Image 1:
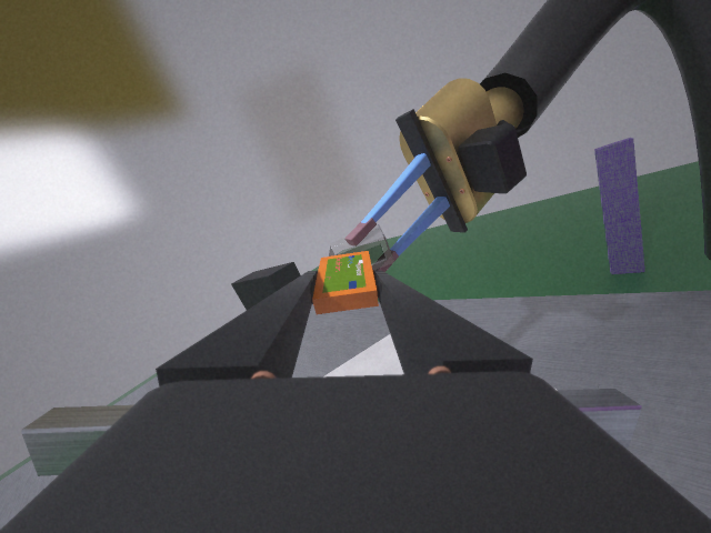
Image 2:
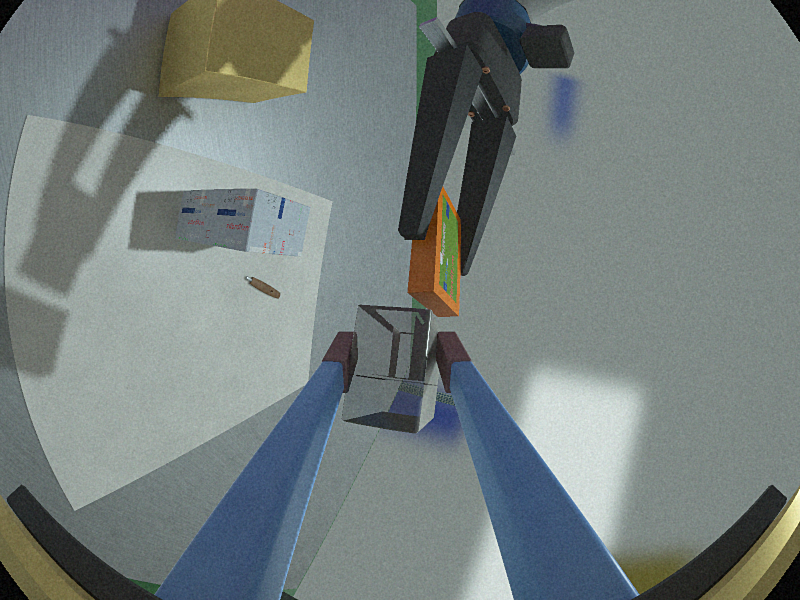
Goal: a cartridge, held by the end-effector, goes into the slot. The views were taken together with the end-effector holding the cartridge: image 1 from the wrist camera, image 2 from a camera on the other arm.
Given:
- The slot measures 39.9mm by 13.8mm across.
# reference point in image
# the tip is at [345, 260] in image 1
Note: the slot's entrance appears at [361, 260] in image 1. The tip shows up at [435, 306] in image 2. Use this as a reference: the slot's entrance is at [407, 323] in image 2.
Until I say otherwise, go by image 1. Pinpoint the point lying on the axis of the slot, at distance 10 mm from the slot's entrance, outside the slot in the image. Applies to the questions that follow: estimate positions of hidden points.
[362, 265]
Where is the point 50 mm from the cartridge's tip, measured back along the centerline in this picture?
[345, 296]
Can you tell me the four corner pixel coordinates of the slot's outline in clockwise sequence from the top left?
[336, 262], [380, 244], [386, 259], [342, 275]
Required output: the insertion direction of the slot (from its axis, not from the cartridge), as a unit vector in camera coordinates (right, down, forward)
[-0.05, -0.42, 0.90]
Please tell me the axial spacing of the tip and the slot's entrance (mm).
11 mm
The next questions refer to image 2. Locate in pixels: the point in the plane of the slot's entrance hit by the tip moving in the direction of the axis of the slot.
[433, 330]
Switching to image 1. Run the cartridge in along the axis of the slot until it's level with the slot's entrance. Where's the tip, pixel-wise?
[345, 255]
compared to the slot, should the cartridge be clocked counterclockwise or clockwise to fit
counterclockwise
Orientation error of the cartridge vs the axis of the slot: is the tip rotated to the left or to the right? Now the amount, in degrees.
Right, 1 degree
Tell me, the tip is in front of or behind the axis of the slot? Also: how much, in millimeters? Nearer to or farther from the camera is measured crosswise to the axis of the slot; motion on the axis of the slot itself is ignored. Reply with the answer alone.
In front, 7 mm
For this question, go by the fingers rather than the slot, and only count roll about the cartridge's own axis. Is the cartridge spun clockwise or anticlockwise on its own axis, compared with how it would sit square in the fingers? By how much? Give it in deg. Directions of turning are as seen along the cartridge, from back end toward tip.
Anticlockwise, 9 degrees
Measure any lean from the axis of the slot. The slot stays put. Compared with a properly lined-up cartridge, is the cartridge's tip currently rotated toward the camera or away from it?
The tip is rotated 2° toward the camera.
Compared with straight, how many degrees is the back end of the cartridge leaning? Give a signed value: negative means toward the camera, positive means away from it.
+2°
